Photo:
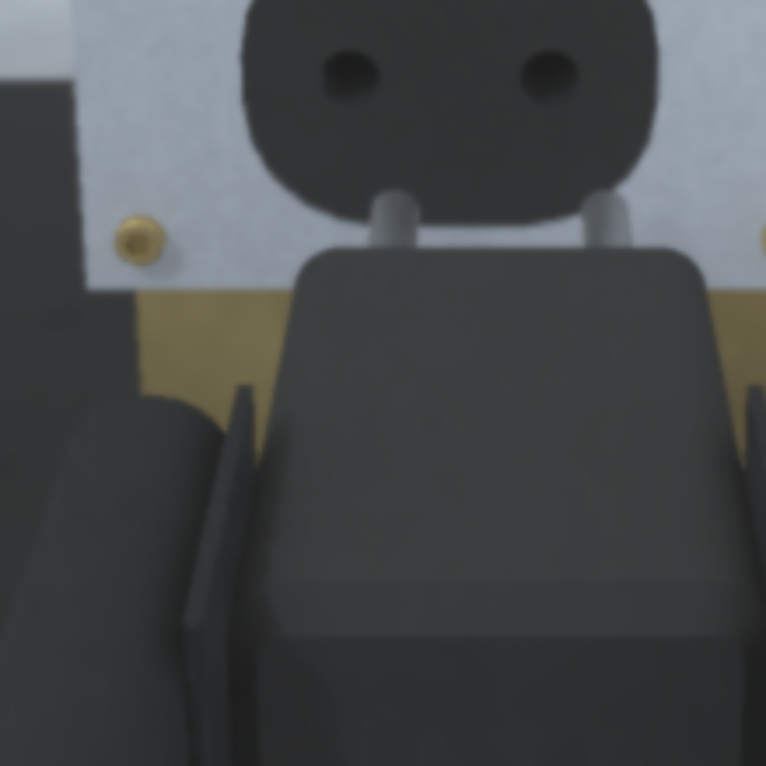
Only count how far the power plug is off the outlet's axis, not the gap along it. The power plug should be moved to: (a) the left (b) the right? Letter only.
a
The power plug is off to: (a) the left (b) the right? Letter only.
b
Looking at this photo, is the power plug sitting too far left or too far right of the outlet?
It's sitting too far right.
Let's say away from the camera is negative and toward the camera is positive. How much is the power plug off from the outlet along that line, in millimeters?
-8 mm
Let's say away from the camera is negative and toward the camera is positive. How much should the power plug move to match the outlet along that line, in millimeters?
+8 mm
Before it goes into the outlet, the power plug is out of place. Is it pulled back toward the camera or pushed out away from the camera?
Pushed out
